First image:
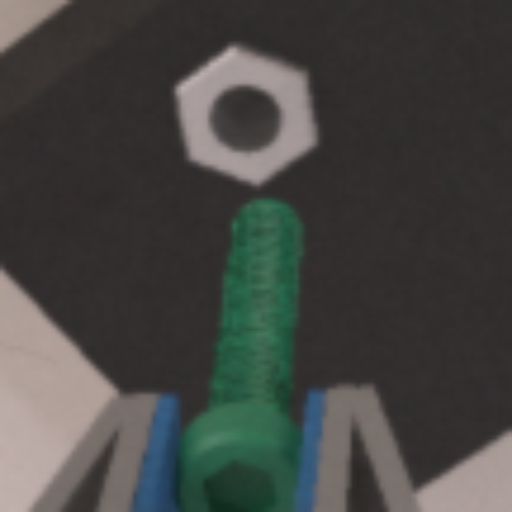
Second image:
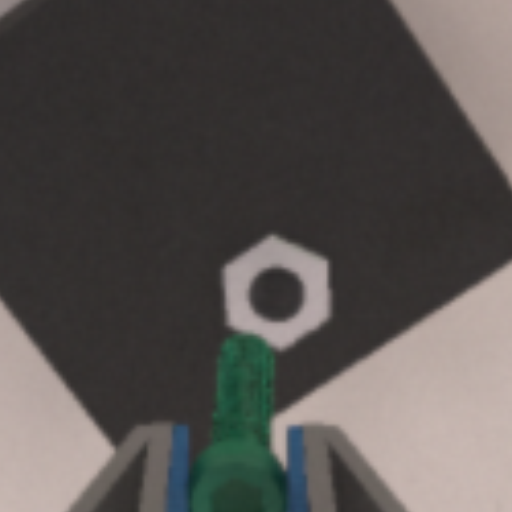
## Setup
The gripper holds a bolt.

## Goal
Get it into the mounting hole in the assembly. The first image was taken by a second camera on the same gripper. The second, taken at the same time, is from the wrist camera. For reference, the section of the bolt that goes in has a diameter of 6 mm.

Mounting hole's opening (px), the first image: [245, 119]
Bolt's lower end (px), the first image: [267, 229]
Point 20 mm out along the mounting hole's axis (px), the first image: [227, 210]
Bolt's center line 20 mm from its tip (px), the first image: [255, 344]
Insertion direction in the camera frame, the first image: [0.00, -0.41, 0.91]
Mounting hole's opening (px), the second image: [276, 294]
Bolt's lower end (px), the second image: [247, 357]
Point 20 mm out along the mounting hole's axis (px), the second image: [280, 347]
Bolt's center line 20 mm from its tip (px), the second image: [242, 422]
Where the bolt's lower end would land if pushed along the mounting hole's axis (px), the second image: [246, 293]
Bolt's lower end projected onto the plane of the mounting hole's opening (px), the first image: [285, 119]

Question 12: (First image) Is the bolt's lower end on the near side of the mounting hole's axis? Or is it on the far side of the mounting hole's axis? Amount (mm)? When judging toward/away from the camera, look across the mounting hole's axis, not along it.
0.8 mm to the near side

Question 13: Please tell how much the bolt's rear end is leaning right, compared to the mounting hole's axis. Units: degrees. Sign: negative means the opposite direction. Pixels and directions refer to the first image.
2

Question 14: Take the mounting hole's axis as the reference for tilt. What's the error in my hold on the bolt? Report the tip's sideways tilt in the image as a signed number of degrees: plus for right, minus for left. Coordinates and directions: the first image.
-2°

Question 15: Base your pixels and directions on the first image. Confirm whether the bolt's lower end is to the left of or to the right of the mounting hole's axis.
Right

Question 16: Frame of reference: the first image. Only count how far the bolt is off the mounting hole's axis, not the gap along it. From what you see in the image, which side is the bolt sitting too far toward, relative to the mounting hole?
The right
